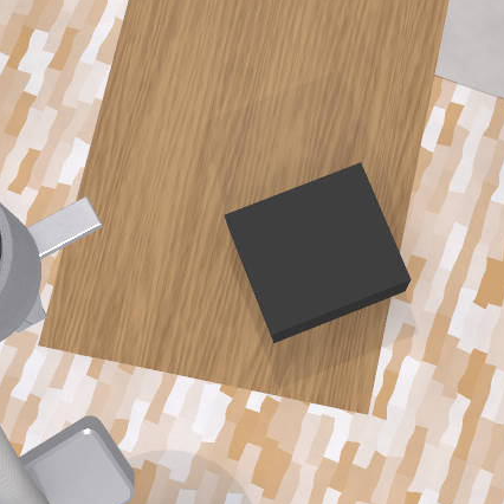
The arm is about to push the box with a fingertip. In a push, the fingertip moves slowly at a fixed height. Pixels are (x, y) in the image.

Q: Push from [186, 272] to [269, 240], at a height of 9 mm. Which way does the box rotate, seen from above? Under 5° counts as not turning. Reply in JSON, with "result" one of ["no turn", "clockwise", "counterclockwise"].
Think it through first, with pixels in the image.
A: In the image, it goes mostly right.
The center of mass is at [316, 254].
The push's line passes above the center of mass.
Pushing right, above the center of mass, turns it clockwise.
Answer: {"result": "clockwise"}
